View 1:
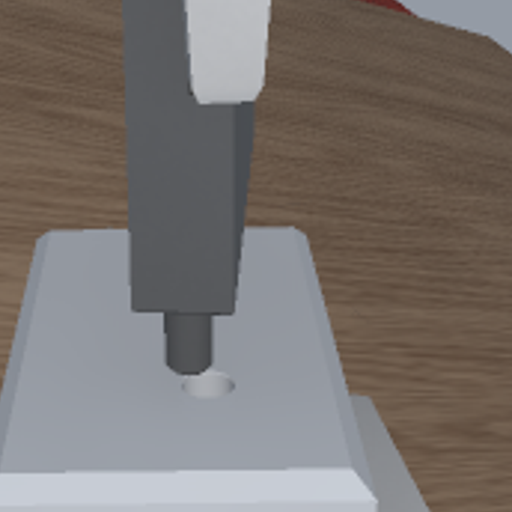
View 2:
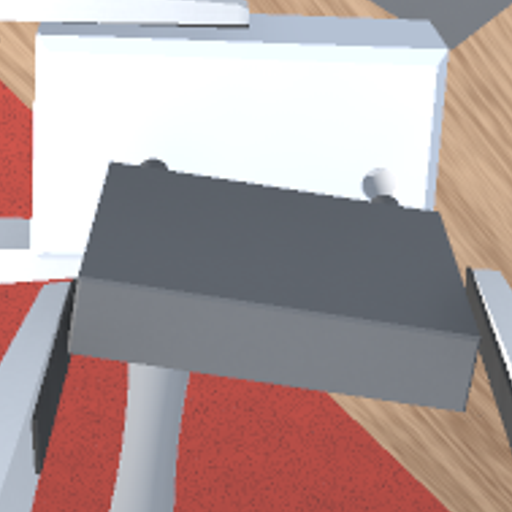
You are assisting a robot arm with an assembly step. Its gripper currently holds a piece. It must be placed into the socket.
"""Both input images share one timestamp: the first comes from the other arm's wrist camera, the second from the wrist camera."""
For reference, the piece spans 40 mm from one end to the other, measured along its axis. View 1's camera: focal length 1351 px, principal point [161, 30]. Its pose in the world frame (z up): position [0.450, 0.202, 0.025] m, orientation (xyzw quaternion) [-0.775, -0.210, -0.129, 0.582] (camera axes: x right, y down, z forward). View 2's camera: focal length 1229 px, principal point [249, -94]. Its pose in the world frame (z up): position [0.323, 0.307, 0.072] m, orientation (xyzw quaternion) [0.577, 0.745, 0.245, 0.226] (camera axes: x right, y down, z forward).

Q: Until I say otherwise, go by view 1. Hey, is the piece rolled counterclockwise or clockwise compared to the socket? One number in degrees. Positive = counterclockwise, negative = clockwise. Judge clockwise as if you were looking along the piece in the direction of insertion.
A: -6
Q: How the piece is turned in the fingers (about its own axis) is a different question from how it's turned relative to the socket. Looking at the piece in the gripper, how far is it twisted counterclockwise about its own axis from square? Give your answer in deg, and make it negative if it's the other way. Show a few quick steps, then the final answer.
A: Across its leading end, its midline runs from [181, 284] to [223, 285]
Square in the fingers, that would run from [181, 286] to [223, 283]
So it's rolled about 11° clockwise
So: -11
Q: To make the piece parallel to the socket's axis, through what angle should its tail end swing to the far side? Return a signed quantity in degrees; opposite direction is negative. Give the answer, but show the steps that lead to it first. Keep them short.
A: If it were straight, the piece would be seen about 66° from end-on
It's seen about 62° from end-on
Its tail end leans 66 - 62 = 4° to the near side, so its leading end points to the far side
So: 4
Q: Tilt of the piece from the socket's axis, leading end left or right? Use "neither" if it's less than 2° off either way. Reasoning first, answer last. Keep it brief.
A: Leading end at [202, 285]
20 mm back along its center line: [200, 111]
If it were straight, that would be at [200, 108]
The difference has a component of 0.2 px left
At about 9.58 px/mm, that's 0.2 / 9.58 = 0.0 mm
Its tail end leans asin(0.0 / 20) = 0° that way
So: neither
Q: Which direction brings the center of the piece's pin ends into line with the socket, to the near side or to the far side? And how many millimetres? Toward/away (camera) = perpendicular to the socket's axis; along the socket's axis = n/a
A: 0.1 mm to the near side
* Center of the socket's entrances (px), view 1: [202, 309]
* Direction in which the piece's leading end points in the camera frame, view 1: [0.02, 0.96, 0.29]
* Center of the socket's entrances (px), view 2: [266, 181]
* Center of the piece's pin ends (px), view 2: [268, 190]
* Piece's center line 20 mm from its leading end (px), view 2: [270, 257]
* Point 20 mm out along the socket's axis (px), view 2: [277, 247]
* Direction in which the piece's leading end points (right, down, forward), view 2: [0.00, -0.20, 0.98]
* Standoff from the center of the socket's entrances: 2.8 mm
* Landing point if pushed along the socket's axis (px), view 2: [267, 181]
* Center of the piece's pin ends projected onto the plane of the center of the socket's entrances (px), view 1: [202, 308]
